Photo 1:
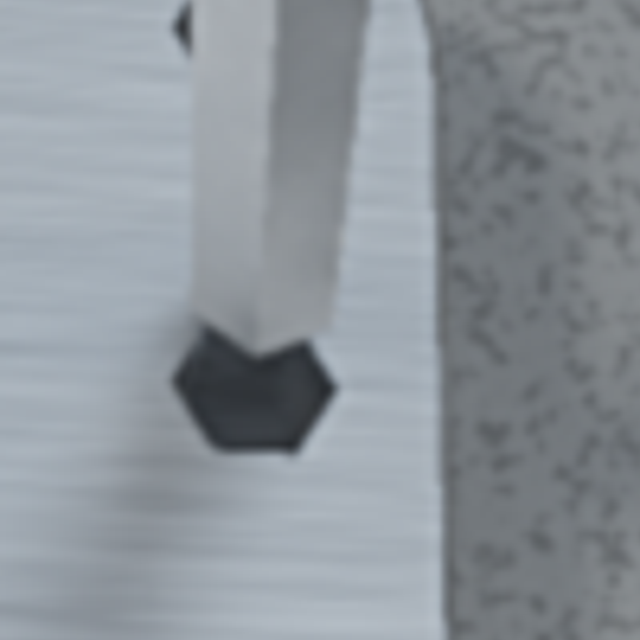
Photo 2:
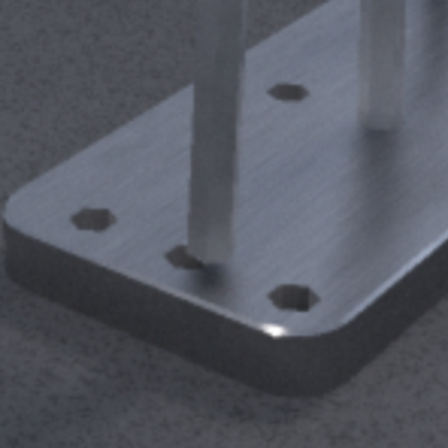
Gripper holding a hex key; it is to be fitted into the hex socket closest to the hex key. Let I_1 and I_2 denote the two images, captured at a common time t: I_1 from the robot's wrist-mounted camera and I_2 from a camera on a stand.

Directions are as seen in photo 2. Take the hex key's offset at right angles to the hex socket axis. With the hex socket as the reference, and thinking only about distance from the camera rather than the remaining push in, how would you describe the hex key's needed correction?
Further from the camera
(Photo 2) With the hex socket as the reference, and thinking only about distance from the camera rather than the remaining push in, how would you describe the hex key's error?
Closer to the camera than the target
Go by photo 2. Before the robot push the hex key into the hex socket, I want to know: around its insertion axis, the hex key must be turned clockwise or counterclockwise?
Clockwise
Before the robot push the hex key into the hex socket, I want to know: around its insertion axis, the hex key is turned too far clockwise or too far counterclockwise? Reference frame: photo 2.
Too far counterclockwise
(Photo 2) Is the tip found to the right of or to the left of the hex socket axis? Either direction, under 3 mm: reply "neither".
Right
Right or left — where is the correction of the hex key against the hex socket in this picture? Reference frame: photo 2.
Left
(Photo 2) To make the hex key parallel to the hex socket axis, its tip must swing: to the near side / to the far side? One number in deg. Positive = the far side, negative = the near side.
6
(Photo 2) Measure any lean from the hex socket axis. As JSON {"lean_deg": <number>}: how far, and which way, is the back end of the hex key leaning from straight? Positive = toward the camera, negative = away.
{"lean_deg": -6}
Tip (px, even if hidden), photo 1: (266, 284)
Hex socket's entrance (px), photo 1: (254, 385)
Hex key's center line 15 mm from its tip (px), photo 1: (275, 152)
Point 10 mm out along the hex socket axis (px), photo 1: (281, 303)
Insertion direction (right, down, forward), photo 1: [-0.12, 0.28, 0.95]
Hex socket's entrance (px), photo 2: (189, 256)
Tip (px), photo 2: (210, 254)
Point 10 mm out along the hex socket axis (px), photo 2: (189, 207)
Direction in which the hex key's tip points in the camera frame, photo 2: [-0.01, 0.98, 0.21]
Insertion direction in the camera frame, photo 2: [0.05, 0.95, 0.31]
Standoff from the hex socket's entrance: 2.4 mm
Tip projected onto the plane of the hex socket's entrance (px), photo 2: (210, 266)
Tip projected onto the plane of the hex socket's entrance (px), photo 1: (260, 304)
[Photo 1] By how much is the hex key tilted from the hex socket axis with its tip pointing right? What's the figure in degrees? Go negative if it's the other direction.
6
